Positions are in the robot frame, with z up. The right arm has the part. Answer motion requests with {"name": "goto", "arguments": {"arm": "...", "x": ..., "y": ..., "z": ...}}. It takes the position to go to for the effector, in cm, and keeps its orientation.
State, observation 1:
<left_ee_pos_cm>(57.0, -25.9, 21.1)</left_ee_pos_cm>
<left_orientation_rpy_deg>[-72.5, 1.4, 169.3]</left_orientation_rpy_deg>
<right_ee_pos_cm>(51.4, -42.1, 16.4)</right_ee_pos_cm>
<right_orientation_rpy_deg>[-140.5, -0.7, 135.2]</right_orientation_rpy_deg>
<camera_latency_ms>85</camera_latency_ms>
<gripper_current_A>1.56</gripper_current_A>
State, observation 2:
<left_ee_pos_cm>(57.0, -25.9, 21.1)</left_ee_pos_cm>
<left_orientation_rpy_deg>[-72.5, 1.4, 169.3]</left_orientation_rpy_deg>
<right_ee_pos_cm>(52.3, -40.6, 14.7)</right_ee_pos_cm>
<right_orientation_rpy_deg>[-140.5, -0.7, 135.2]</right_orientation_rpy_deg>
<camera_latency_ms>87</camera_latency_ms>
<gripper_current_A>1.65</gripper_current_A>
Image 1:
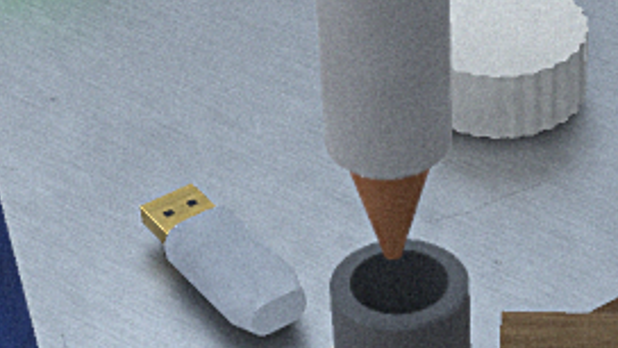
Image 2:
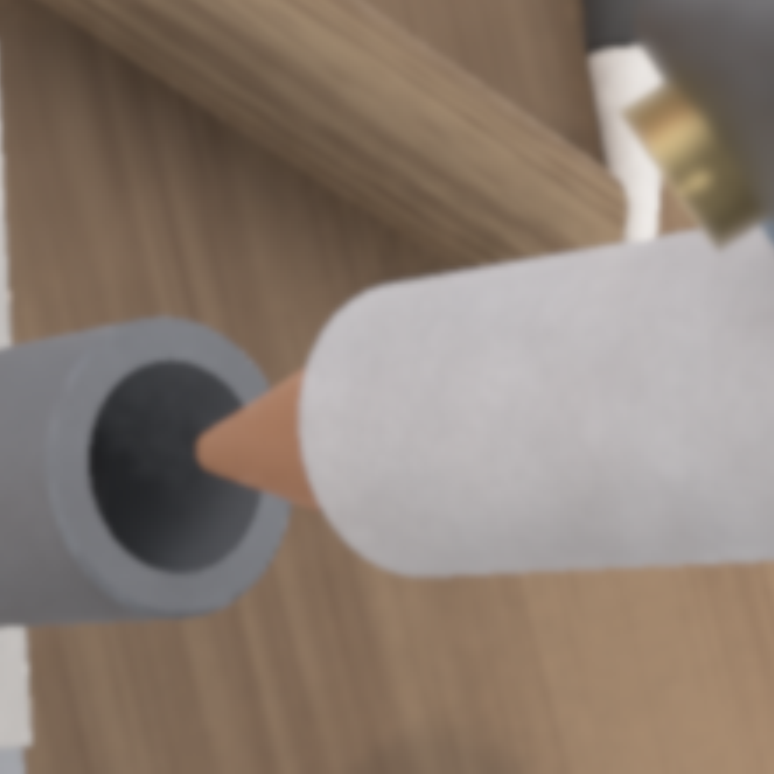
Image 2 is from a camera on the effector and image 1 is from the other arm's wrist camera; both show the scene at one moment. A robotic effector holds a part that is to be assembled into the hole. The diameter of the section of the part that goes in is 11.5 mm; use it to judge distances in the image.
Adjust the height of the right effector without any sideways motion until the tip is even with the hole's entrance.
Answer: {"name": "goto", "arguments": {"arm": "right", "x": 52.3, "y": -40.6, "z": 14.3}}
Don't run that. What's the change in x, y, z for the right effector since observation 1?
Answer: (0.9, 1.5, -1.7)
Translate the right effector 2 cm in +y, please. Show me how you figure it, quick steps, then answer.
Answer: Now at (52.3, -40.6, 14.7)
Move by (0.0, 2.0, 0.0)
x: 52.3 + 0.0 = 52.3
y: -40.6 + 2.0 = -38.6
z: 14.7 + 0.0 = 14.7
Answer: {"name": "goto", "arguments": {"arm": "right", "x": 52.3, "y": -38.6, "z": 14.7}}
